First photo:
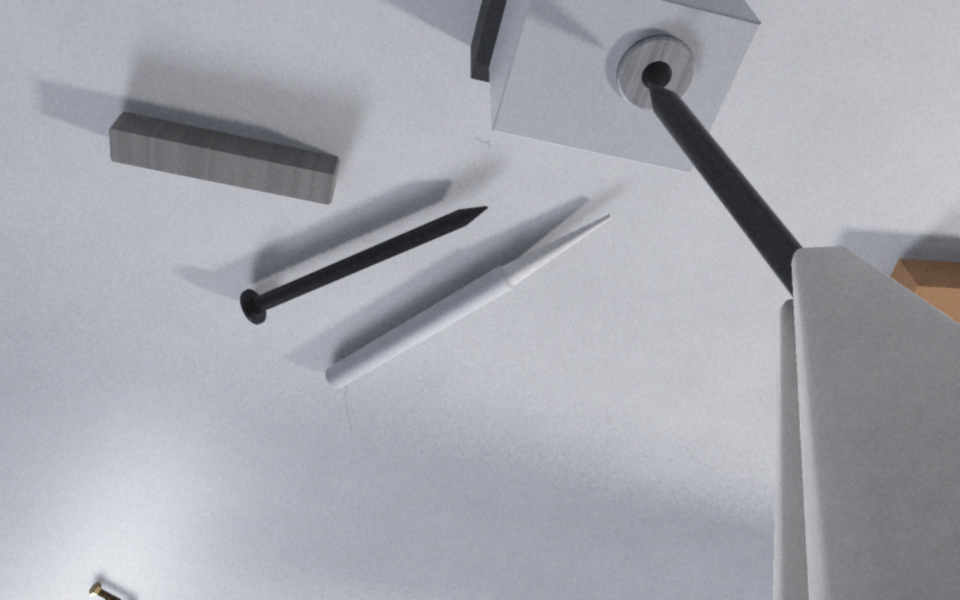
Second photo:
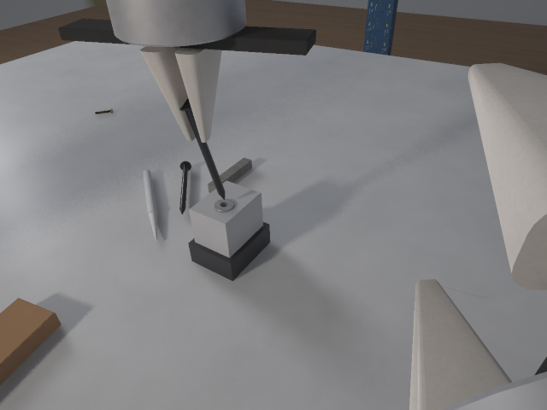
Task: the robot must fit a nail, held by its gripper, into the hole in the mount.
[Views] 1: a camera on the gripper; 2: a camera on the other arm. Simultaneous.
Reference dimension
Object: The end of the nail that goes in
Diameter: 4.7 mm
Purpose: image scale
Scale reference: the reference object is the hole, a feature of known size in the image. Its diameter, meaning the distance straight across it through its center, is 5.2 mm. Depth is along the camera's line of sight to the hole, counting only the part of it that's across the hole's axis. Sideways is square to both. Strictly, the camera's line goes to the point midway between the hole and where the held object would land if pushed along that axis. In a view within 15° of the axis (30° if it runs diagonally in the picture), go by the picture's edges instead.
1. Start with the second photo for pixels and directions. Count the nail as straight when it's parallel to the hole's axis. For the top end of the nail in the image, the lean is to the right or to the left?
left

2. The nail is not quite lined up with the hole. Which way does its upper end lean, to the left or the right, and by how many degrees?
To the left, 10°

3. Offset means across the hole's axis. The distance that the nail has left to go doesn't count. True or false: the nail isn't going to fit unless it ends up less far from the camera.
True

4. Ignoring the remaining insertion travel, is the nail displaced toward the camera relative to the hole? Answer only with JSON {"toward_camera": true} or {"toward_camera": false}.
{"toward_camera": false}

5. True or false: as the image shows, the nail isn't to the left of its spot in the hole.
True

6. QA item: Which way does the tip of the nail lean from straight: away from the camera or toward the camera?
The tip leans 9° away from the camera.
